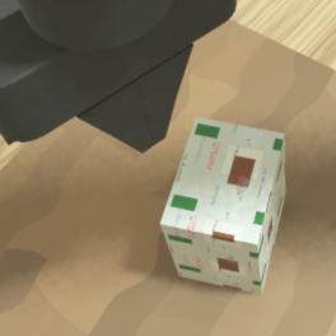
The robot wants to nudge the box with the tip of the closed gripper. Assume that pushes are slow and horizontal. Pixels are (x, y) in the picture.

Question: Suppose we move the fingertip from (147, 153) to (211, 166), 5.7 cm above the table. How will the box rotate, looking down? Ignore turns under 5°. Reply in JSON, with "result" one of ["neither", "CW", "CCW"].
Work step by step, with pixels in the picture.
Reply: In the picture, it goes mostly right.
The center of mass is at (229, 208). Projected to the push's height, it's at (229, 203).
The push's line passes above the center of mass.
Pushing right, above the center of mass, turns it clockwise.
Answer: {"result": "CW"}
